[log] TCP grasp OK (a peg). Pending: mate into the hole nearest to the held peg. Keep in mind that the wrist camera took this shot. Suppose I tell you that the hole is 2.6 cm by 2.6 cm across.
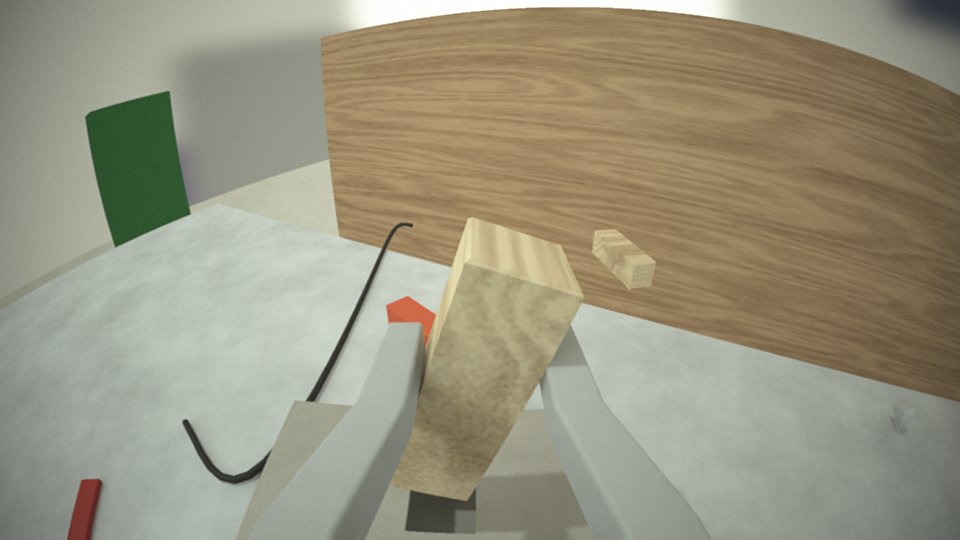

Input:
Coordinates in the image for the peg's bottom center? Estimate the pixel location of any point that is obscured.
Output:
(431, 464)

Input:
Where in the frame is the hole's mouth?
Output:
(441, 503)

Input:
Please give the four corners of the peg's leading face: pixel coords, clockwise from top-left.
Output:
(401, 430), (465, 445), (463, 499), (391, 484)

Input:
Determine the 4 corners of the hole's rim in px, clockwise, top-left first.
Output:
(411, 475), (476, 477), (475, 533), (404, 530)

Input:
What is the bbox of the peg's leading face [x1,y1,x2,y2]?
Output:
[391, 430, 465, 499]

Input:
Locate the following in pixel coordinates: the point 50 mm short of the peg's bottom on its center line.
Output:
(478, 356)

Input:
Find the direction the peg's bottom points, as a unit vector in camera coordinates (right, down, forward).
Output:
[-0.32, 0.85, 0.42]

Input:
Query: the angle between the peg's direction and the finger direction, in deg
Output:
91 degrees

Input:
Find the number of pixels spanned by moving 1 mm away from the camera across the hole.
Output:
2.2

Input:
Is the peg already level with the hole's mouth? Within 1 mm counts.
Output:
No

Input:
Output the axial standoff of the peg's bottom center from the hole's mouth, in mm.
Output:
27.6 mm

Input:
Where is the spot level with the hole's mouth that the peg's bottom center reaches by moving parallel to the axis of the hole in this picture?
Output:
(437, 502)

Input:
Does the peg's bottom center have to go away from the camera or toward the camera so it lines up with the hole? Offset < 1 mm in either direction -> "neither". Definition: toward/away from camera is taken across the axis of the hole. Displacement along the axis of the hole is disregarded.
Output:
neither

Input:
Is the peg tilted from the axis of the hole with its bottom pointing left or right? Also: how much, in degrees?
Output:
Left, 18 degrees

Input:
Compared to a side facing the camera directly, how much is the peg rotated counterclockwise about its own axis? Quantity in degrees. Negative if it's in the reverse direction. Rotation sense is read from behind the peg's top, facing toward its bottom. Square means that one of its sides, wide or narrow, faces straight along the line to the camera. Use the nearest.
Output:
+14

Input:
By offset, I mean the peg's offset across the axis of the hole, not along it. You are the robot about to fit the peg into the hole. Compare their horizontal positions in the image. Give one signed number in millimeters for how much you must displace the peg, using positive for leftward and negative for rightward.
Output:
-1.6 mm

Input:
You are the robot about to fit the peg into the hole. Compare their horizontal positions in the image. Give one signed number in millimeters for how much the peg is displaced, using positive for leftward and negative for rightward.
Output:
+1.6 mm
